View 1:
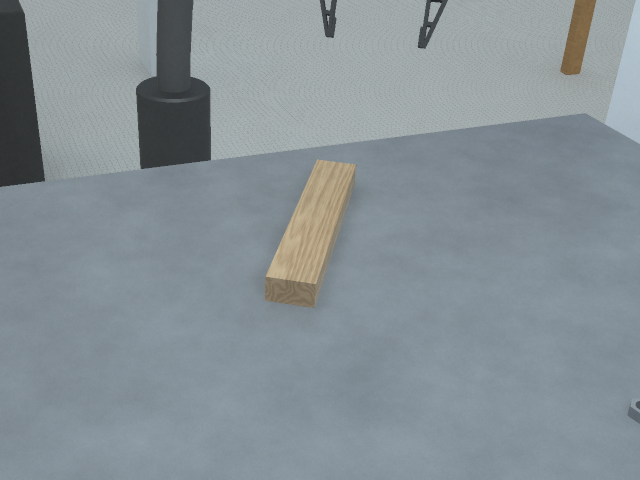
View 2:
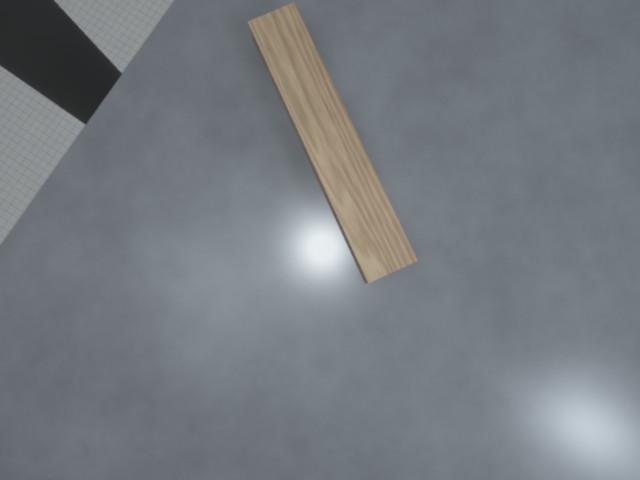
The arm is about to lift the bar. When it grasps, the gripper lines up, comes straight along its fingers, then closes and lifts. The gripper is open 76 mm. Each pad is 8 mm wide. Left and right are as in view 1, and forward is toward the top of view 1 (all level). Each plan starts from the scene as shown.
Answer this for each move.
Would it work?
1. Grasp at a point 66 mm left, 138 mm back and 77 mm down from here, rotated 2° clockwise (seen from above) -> No
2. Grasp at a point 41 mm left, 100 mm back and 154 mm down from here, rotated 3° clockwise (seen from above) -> Yes
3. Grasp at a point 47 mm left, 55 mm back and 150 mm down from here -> Yes
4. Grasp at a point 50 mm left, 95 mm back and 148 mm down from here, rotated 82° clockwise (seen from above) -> No
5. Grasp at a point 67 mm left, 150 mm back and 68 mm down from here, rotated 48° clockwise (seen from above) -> No
